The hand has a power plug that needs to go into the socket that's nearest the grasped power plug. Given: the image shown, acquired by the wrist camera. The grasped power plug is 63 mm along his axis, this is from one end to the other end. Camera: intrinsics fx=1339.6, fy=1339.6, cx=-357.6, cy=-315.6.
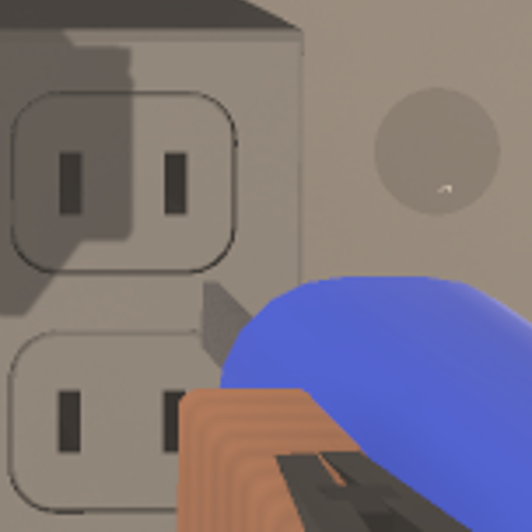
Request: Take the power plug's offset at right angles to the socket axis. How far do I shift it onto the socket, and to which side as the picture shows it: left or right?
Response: 2.1 mm to the left

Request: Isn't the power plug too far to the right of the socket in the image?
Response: Yes

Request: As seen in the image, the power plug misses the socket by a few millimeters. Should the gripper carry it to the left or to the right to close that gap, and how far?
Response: To the left, 2.1 mm
